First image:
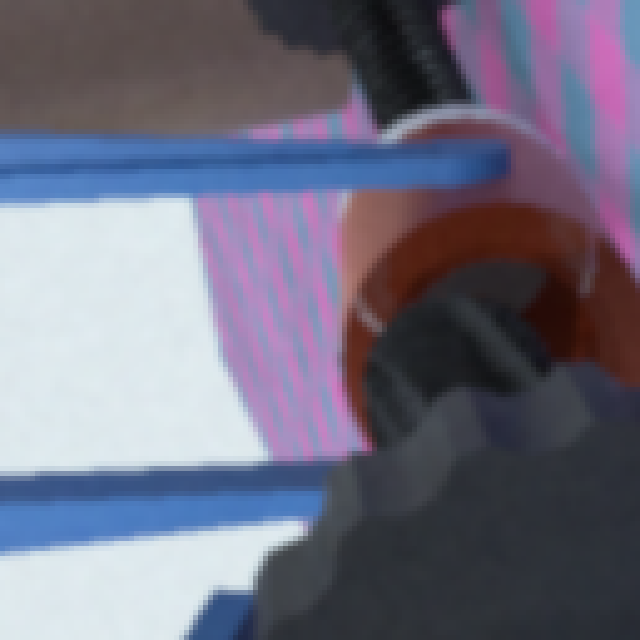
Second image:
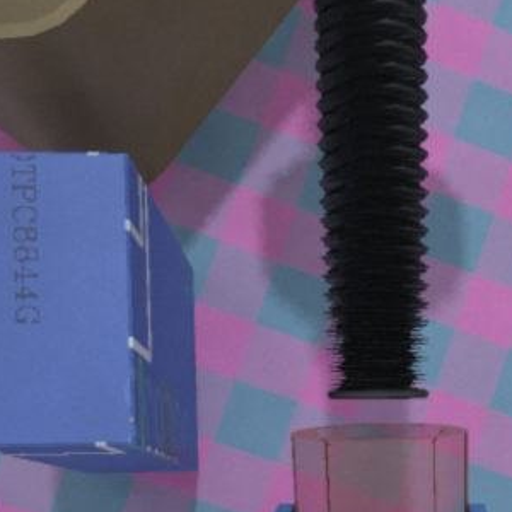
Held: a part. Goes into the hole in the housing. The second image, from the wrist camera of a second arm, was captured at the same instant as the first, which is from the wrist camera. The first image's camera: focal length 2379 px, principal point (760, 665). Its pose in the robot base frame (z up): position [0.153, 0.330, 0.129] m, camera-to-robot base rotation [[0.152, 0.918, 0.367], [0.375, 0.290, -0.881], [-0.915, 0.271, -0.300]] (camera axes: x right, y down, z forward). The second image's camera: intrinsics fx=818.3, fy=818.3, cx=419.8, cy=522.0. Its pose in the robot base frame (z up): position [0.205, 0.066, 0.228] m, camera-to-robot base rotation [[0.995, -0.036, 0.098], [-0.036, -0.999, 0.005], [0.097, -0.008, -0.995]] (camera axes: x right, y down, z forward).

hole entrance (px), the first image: (502, 362)
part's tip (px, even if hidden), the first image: (455, 382)
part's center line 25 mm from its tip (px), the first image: (479, 442)
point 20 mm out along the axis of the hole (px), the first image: (515, 407)
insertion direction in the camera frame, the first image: [-0.17, -0.34, 0.92]
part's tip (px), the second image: (378, 398)
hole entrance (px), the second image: (380, 431)
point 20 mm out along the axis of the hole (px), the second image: (377, 325)
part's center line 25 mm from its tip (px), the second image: (375, 259)
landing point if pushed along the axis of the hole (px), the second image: (379, 434)
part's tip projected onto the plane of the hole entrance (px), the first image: (452, 367)
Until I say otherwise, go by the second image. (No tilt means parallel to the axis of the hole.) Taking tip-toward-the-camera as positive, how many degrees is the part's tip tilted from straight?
3 degrees
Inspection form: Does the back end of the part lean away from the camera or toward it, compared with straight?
The back end leans 3° away from the camera.
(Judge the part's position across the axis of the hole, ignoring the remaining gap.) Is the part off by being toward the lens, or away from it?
Toward the lens, 5.4 mm.
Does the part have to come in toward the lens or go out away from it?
out
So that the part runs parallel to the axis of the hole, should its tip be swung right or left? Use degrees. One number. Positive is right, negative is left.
0
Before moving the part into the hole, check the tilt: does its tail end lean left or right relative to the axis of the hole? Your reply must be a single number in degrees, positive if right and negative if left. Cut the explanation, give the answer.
0
